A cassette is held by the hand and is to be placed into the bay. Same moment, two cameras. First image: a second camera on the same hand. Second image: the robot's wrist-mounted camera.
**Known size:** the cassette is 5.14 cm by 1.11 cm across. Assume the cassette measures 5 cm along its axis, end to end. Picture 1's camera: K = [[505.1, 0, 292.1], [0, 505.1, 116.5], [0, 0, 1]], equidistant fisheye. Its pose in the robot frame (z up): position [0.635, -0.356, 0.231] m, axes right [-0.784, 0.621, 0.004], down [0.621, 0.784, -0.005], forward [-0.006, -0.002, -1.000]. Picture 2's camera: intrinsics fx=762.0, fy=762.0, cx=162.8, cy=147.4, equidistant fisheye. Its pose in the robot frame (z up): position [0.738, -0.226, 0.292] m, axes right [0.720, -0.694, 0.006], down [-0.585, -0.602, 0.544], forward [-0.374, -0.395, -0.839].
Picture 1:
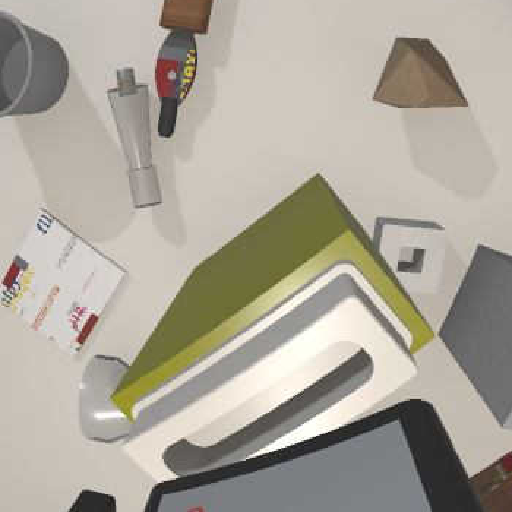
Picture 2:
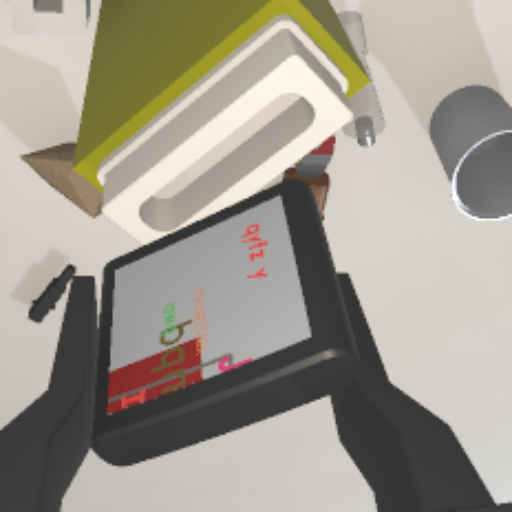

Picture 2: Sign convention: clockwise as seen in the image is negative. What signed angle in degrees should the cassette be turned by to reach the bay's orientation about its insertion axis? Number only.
14
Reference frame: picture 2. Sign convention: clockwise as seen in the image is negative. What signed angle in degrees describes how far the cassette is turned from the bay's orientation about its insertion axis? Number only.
-14
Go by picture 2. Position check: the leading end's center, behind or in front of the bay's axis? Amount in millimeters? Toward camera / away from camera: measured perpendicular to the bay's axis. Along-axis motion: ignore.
4 mm behind
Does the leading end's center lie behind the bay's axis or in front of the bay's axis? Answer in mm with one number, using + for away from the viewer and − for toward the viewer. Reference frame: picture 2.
4
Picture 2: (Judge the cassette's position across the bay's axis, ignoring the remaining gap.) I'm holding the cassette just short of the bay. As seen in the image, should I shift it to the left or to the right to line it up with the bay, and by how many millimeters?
To the right, 6 mm
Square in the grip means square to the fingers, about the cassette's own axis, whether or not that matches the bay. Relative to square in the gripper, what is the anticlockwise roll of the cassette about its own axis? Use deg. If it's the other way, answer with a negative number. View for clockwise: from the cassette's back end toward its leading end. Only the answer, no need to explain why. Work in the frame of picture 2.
31
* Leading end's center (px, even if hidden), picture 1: [290, 469]
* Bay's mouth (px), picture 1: [262, 420]
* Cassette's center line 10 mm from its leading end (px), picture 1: [290, 509]
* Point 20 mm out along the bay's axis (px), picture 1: [257, 481]
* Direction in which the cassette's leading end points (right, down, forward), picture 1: [0.00, 0.00, 1.00]
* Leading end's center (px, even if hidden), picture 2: [206, 236]
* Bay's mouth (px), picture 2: [224, 166]
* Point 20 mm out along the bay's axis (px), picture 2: [230, 217]
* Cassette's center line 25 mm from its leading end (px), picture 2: [213, 316]
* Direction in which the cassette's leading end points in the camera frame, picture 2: [-0.01, -0.54, 0.84]
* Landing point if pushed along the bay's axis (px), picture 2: [201, 181]
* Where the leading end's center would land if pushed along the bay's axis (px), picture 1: [290, 405]
